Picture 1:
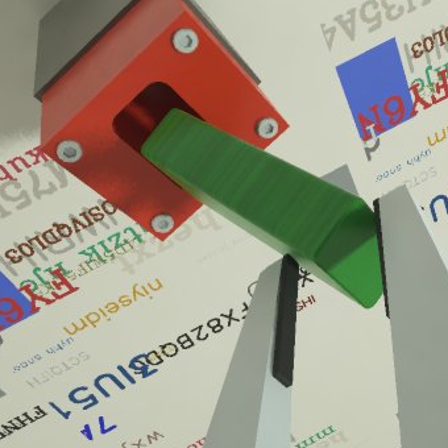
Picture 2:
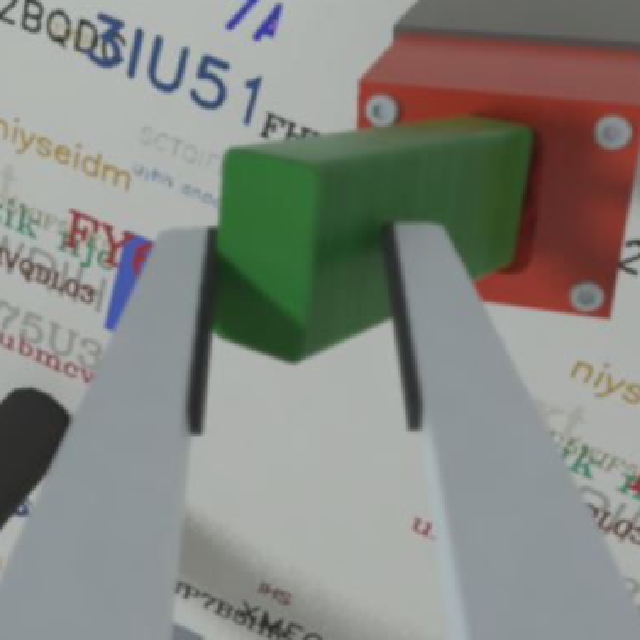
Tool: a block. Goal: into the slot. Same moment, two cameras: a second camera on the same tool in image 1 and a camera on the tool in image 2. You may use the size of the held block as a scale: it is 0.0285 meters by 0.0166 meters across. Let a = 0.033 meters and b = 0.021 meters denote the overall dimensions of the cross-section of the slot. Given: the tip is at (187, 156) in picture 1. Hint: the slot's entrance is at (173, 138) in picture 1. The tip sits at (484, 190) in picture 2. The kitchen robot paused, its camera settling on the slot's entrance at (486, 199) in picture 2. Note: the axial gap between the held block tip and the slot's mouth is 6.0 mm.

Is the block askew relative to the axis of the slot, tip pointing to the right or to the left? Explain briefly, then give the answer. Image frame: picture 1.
Tip at (187, 156)
50 mm back along its center line: (294, 217)
If it were straight, that would be at (224, 245)
The difference has a component of 76.8 px to the right
At about 4.2 px/mm, that's 76.8 / 4.2 = 18.3 mm
Its back end leans asin(18.3 / 50) = 21° that way, so its tip points to the left
So: left
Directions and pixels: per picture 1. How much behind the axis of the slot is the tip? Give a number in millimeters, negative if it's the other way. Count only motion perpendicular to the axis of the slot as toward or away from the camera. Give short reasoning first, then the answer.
Picture 1: tip at (187, 156), slot at (173, 138)
Picture 2: tip at (484, 190), slot at (486, 199)
Let g be the gap along the axis, d the offset away from picture 1's camera, and s the offset to the right in picture 1
s ≈ 1.9 mm
In picture 1 it looks 6.1 mm out along the axis: 0.41 g + 0.91 d - 0.01 s = 6.1
In picture 2 it looks -1.7 mm out along the axis: 0.38 g - 0.9 d - 0.22 s = -1.7
Solving: g = 6.1 mm, d = 4.0 mm
So: +4.0
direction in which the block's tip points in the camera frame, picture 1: [-0.67, -0.39, 0.63]
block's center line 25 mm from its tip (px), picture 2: (427, 207)
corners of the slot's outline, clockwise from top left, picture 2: (441, 118), (548, 128), (529, 277), (430, 264)
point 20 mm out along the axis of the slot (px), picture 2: (474, 238)
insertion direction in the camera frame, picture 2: [0.29, -0.42, 0.86]
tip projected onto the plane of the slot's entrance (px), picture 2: (488, 179)
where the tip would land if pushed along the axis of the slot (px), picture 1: (184, 148)
